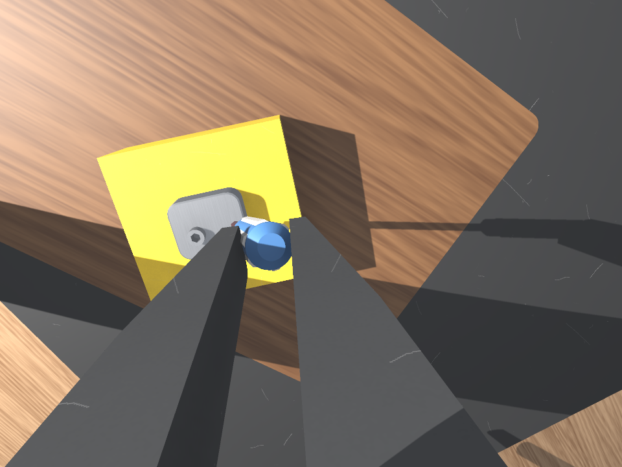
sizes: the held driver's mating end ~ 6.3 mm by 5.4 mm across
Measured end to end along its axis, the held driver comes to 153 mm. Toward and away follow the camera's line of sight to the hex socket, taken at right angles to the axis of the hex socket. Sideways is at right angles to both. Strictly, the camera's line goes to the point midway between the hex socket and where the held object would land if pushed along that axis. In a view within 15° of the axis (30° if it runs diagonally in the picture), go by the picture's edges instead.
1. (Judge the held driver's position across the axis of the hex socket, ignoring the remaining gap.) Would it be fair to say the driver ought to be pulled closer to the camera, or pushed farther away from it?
pushed
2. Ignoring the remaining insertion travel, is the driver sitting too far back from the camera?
No.
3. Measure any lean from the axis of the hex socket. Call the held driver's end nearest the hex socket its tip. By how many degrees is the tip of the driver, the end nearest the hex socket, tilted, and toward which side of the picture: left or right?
2° to the left
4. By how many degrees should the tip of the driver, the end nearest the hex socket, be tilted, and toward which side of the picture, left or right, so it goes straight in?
2° to the right
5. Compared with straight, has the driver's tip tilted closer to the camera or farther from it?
Farther from the camera.
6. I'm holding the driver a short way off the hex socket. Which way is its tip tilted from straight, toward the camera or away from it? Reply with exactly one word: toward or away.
away
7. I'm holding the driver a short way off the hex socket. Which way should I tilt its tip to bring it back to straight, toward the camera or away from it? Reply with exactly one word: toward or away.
toward
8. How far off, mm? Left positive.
-19.7 mm
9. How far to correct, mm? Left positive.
19.7 mm
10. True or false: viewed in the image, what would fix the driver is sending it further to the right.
False
